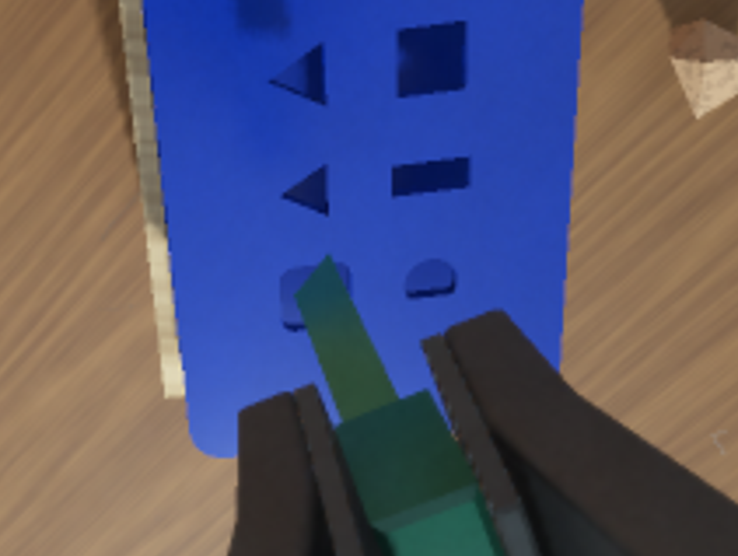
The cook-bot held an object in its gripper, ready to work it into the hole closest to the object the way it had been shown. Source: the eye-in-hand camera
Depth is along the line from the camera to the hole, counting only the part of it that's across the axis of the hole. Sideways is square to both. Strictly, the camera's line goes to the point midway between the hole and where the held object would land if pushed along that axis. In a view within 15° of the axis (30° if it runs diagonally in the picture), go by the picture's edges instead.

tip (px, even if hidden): (323, 282)
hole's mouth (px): (311, 192)
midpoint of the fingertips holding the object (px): (400, 447)
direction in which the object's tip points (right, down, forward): [0.01, -0.47, 0.88]
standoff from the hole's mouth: 26.3 mm
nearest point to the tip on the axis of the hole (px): (337, 262)
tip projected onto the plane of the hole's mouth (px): (298, 210)

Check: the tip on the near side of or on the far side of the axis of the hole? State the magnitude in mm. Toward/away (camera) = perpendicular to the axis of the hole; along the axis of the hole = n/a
far side, 2.1 mm

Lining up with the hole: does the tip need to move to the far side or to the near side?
near side

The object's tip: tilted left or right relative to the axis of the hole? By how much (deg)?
left, 2°

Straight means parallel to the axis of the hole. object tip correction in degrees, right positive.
2

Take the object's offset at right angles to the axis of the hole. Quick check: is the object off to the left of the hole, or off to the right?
It's off to the left.

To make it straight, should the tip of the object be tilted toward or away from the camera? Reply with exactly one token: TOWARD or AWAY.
TOWARD

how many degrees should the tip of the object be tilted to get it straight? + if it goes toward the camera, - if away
+6°

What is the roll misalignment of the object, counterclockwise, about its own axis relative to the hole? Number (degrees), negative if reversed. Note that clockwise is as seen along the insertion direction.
17

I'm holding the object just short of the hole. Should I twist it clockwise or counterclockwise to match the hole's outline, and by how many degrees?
Clockwise, 17 degrees.
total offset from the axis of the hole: 3.4 mm
